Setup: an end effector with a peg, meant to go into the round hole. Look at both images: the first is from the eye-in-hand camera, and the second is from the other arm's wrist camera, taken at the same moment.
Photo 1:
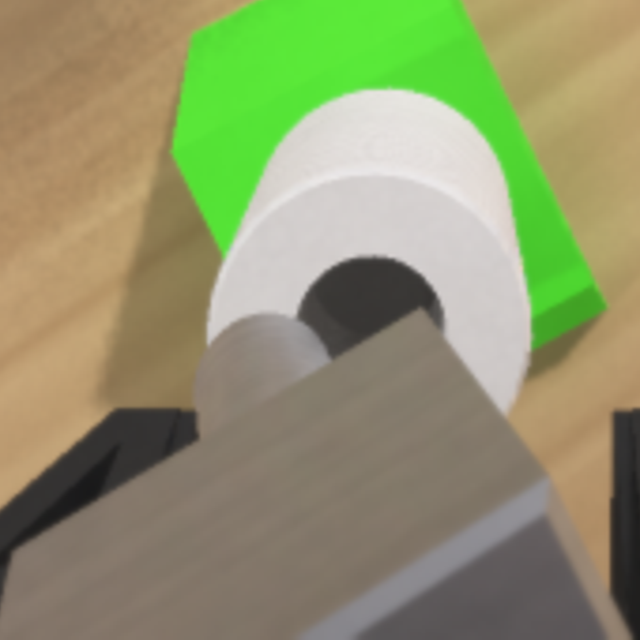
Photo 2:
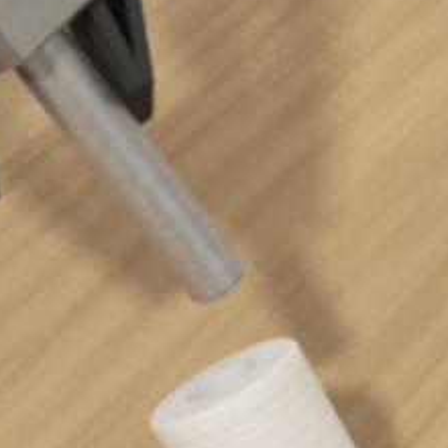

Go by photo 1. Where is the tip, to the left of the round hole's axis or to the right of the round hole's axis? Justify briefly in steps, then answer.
Tip at (263, 381), round hole at (370, 333)
Gap along the axis ≈ 9.6 mm
Pushed straight in, it lands at (278, 328)
Its miss has a component of 91.1 px left
Scale that way ≈ 16.36 px/mm
Offset = 91.1 / 16.36 = 5.6 mm
Answer: Left
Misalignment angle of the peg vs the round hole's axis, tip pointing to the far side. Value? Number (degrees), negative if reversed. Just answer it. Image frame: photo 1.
7
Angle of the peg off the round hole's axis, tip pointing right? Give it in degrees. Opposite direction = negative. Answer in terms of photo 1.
-7
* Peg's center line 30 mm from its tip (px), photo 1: (307, 561)
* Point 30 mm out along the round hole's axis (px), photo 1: (346, 542)
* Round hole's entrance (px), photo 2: (221, 380)
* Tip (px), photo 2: (222, 287)
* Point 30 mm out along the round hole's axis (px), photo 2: (96, 161)
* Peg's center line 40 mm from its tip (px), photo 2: (15, 17)
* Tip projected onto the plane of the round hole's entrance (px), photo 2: (261, 356)
